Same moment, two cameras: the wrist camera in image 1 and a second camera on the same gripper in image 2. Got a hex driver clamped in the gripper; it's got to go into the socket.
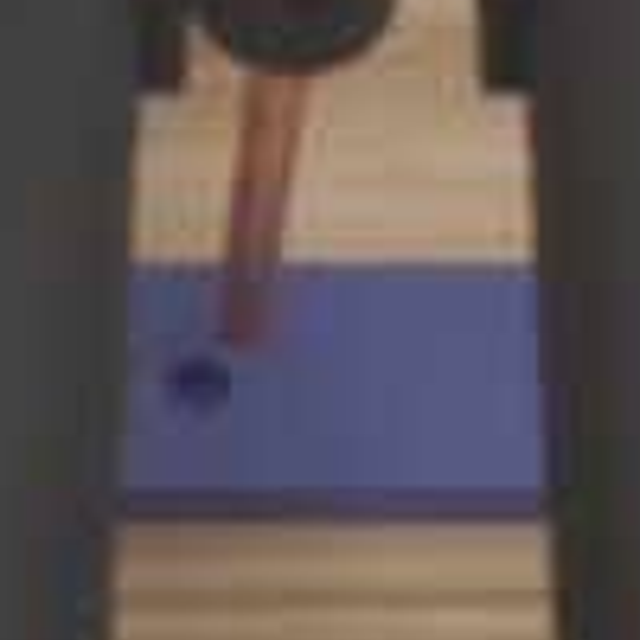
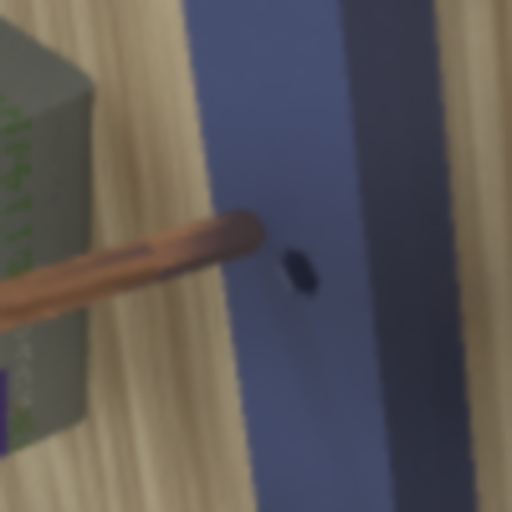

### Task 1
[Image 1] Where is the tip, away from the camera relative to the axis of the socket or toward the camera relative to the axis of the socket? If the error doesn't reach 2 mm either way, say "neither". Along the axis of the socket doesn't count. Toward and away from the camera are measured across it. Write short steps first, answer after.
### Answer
Image 1: tip at (241, 327), socket at (199, 383)
Image 2: tip at (252, 229), socket at (296, 273)
Let g be the gap along the axis, d the offset away from image 1's camera, and s the offset to the right in image 1
s ≈ 3.4 mm
In image 1 it looks 3.7 mm out along the axis: 0.4 g + 0.92 d - 0.02 s = 3.7
In image 2 it looks 1.4 mm out along the axis: 0.84 g + 0.48 d - 0.24 s = 1.4
Solving: g = 0.4 mm, d = 3.9 mm
=> away

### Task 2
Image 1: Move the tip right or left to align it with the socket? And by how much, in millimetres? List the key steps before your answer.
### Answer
Tip at (241, 327), socket at (199, 383)
Gap along the axis ≈ 0.3 mm
Pushed straight in, it lands at (241, 329)
Its miss has a component of 46.6 px right
Scale that way ≈ 13.84 px/mm
Offset = 46.6 / 13.84 = 3.4 mm
=> left, 3.4 mm

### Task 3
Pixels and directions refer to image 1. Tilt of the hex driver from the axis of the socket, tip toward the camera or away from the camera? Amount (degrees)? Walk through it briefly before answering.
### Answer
If it were straight, the hex driver would be seen about 24° from end-on
It's seen about 27° from end-on
Its tail end leans 27 - 24 = 3° away from the camera, so its tip points toward the camera
=> toward, 3°

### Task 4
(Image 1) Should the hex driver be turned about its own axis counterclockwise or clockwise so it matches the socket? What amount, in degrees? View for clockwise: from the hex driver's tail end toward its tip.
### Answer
Unclear from this view: somewhere between 13° clockwise and 17° counterclockwise. A closer look or another angle would help.

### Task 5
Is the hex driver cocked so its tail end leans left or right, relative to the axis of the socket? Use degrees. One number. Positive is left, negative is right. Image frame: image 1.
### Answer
-6

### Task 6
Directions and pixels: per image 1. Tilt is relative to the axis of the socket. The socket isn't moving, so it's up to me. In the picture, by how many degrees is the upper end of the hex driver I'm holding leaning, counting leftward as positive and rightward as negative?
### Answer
-6°

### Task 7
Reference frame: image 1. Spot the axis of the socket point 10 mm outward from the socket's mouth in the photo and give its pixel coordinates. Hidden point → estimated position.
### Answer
(193, 326)

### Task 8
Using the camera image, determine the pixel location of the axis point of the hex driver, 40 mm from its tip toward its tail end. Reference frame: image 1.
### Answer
(284, 31)

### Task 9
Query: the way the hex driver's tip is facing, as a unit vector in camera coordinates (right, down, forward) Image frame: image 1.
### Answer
[-0.09, 0.64, 0.76]

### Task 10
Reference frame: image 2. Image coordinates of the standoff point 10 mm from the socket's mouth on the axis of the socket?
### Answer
(190, 319)

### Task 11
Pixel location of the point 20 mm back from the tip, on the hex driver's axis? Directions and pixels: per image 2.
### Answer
(33, 296)

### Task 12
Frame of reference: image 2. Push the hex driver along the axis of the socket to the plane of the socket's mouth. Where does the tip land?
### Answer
(255, 227)
